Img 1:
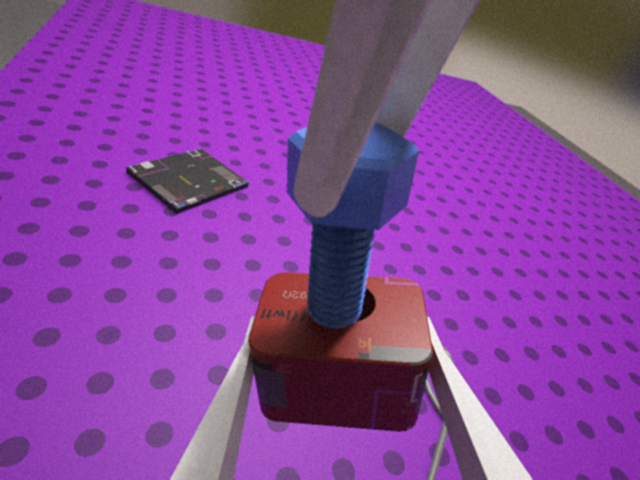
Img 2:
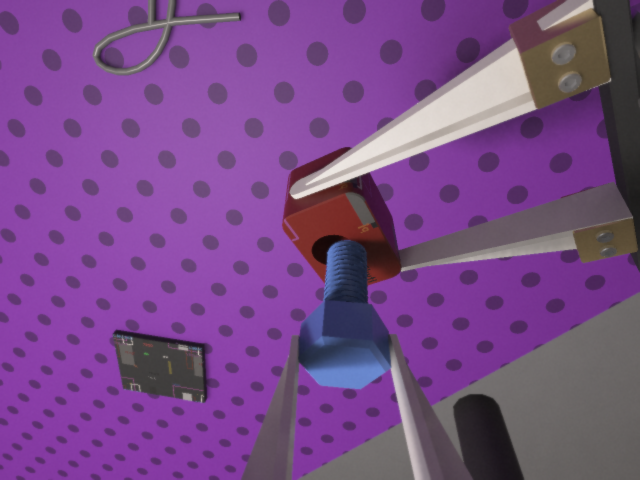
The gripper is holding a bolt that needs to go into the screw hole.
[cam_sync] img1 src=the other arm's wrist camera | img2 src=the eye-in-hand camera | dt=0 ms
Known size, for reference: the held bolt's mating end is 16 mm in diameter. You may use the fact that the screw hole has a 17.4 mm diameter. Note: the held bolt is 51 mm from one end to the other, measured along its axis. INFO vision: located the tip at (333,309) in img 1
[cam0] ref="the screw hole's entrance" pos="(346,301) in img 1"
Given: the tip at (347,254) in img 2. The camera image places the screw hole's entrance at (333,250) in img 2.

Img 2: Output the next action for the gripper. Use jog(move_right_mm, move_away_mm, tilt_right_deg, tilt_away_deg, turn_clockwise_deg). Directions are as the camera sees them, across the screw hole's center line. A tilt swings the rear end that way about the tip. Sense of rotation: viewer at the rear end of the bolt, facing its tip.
jog(-5.4, -1.4, 3, 4, 0)
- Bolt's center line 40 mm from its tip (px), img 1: (348,183)
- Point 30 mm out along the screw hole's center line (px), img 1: (349,215)
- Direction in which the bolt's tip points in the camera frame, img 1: [-0.07, 0.82, 0.56]
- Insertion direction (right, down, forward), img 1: [0.02, 0.82, 0.58]
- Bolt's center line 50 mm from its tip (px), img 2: (343,364)
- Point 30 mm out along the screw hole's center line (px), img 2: (334,312)
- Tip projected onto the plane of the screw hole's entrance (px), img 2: (347,252)
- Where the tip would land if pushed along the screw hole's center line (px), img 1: (333,311)
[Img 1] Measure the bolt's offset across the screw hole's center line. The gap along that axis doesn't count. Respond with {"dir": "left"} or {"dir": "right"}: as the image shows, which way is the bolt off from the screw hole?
{"dir": "left"}
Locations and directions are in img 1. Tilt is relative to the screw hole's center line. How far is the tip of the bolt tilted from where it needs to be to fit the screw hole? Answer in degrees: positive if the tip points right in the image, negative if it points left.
-5°
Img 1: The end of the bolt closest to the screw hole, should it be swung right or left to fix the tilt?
It should be swung right.
